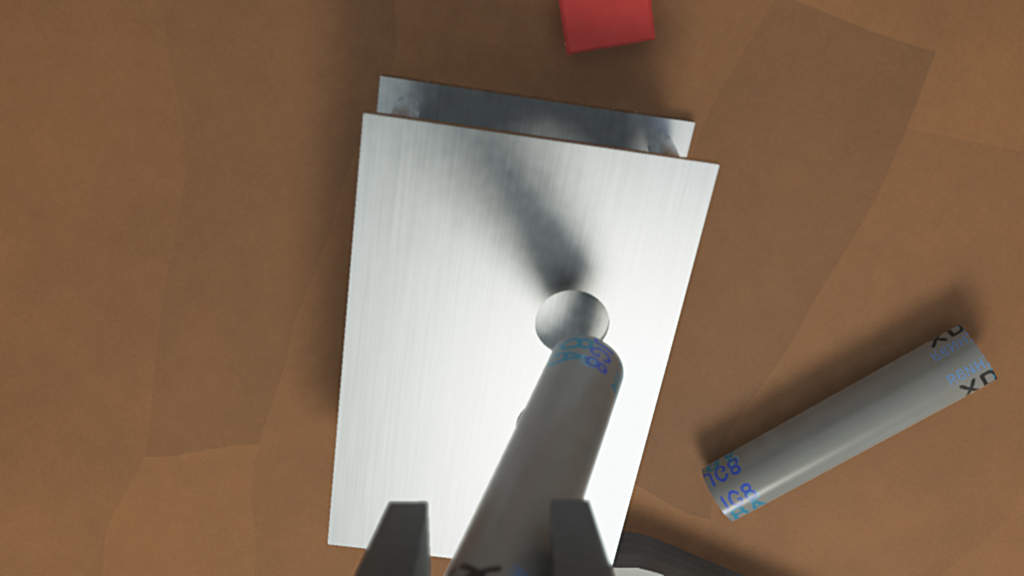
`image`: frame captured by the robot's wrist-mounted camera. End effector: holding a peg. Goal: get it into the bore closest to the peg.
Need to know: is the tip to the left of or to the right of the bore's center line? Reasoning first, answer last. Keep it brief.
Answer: Tip at (586, 369), bore at (572, 323)
Gap along the axis ≈ 12.9 mm
Pushed straight in, it lands at (580, 331)
Its miss has a component of 7.6 px to the right
Scale that way ≈ 5.4 px/mm
Offset = 7.6 / 5.4 = 1.4 mm
=> right
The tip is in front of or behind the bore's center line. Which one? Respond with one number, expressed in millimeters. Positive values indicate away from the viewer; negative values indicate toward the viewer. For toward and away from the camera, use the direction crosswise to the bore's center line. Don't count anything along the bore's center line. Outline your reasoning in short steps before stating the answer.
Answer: Tip at (586, 369), bore at (572, 323)
Gap along the axis ≈ 12.9 mm
Pushed straight in, it lands at (580, 331)
Its miss has a component of 9.0 px away from the viewer
Scale that way ≈ 4.66 px/mm
Offset = 9.0 / 4.66 = 1.9 mm
=> 1.9
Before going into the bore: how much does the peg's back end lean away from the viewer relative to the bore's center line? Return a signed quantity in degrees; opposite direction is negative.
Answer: -3
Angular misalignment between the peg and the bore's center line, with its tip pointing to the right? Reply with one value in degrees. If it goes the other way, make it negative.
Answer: 16
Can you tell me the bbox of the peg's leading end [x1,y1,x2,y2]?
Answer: [548, 335, 624, 401]
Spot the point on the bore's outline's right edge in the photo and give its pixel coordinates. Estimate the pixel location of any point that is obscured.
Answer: (609, 318)
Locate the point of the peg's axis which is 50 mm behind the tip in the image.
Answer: (505, 568)
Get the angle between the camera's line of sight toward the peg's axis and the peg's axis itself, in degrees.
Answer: 34 deg
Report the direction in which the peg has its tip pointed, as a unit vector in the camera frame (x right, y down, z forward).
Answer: [0.27, -0.44, 0.85]
